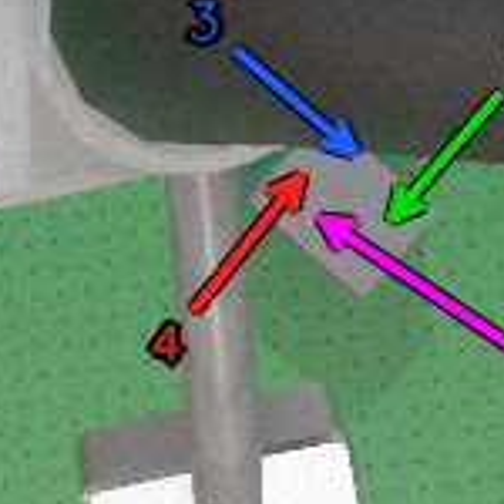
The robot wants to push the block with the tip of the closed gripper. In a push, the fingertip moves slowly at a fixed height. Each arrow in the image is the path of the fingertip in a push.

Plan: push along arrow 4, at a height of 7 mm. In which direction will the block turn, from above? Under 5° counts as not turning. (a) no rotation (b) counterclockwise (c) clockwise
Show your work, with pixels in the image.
The push goes from (195, 308) to (299, 178).
In the image, it goes mostly up.
The center of mass is at (336, 205).
The push's line passes left of the center of mass.
Pushing up, left of the center of mass, turns it clockwise.
Answer: c
